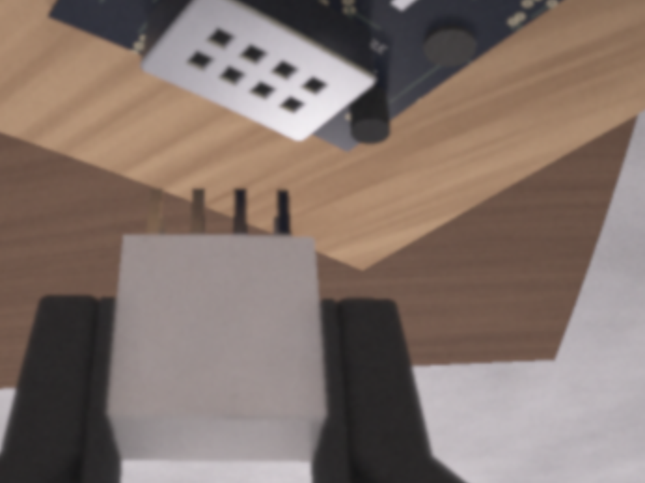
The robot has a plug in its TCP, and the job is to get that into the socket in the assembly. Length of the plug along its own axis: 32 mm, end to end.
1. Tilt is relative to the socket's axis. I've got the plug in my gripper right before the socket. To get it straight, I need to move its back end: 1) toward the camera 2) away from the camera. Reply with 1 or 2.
2
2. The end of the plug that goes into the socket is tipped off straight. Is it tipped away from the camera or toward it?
away
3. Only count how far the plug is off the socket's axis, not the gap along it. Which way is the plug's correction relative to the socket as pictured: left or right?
Right
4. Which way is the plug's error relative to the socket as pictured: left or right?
Left
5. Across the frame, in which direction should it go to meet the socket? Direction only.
right
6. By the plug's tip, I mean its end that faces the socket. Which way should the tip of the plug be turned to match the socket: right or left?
Right
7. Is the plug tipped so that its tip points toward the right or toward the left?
Its tip points toward the left.
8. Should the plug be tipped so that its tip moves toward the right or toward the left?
Its tip should move toward the right.
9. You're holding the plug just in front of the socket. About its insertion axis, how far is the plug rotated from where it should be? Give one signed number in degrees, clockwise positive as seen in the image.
-32°
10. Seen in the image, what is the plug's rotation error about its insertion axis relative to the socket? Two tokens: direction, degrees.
anticlockwise 32
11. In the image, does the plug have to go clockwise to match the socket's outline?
Yes.
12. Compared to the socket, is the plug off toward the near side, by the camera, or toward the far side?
Toward the far side, 2.9 mm.
